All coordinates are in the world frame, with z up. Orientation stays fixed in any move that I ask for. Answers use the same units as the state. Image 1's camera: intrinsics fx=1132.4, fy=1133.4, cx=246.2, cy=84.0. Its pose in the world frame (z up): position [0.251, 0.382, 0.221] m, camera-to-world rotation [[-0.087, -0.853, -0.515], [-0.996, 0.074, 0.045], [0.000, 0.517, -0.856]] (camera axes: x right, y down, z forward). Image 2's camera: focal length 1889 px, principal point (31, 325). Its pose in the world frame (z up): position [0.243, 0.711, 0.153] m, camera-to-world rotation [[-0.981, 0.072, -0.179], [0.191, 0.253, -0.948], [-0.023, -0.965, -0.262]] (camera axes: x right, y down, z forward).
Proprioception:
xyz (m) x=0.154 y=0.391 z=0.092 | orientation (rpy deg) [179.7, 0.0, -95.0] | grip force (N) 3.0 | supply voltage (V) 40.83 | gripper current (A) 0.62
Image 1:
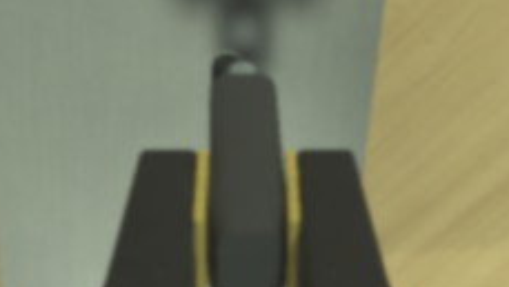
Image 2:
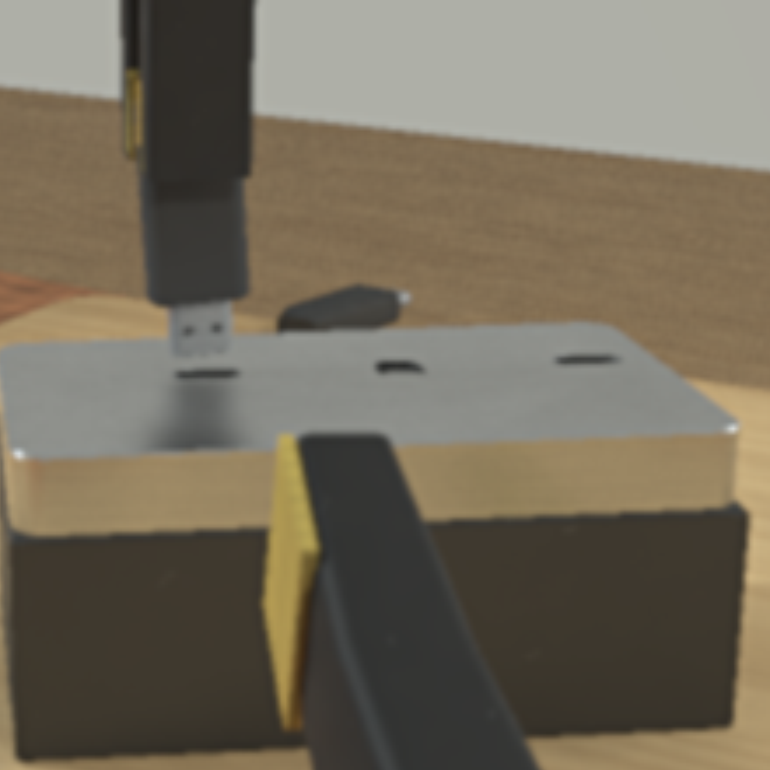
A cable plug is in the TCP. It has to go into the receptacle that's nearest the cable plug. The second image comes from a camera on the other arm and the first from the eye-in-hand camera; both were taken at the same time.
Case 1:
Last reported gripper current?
0.62 A
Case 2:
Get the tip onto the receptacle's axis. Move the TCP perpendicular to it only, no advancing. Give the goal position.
x=0.154 y=0.394 z=0.092
